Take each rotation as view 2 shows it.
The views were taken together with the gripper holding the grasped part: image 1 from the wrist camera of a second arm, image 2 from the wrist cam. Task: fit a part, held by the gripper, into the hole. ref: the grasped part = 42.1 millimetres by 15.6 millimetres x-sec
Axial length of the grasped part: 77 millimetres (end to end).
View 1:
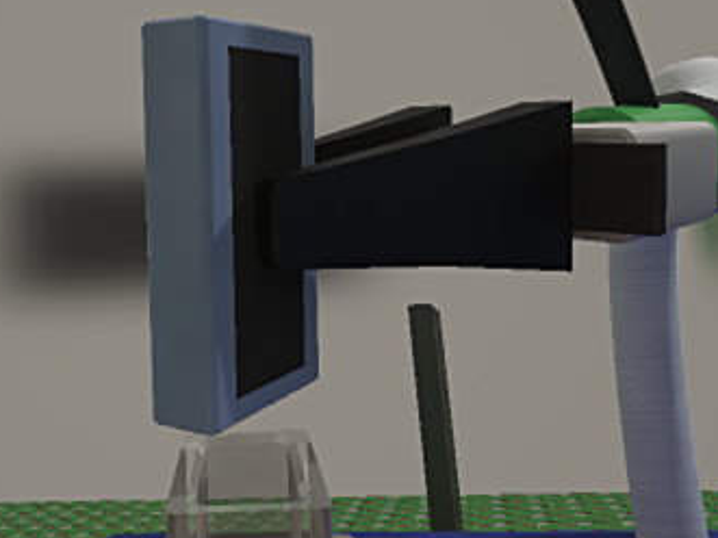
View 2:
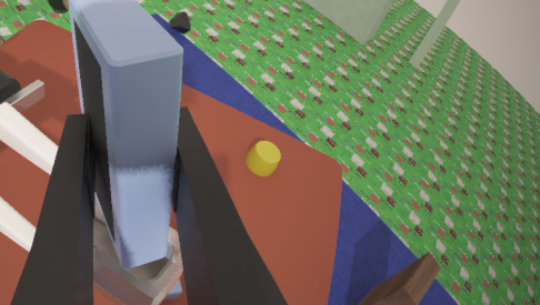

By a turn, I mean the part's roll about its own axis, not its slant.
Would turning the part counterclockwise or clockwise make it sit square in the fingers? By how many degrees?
15.7 degrees clockwise
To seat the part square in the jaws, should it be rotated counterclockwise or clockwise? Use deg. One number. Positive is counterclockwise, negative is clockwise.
-15.7
